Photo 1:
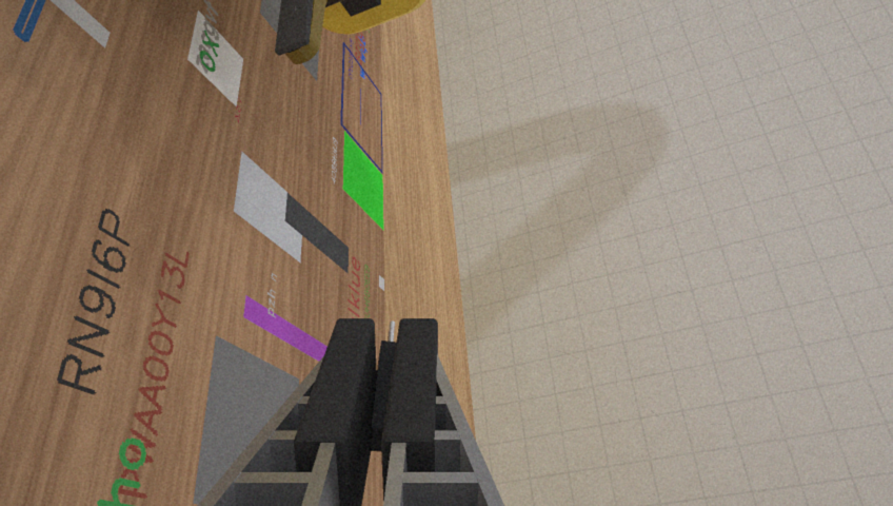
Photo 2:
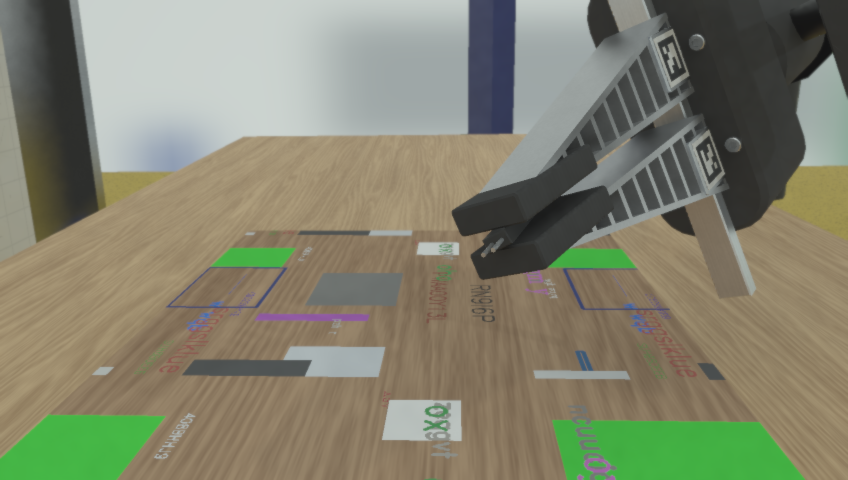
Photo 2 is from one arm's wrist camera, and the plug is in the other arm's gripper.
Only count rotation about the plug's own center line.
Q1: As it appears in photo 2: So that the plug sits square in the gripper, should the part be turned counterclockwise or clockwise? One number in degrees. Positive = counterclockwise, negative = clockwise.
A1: -9
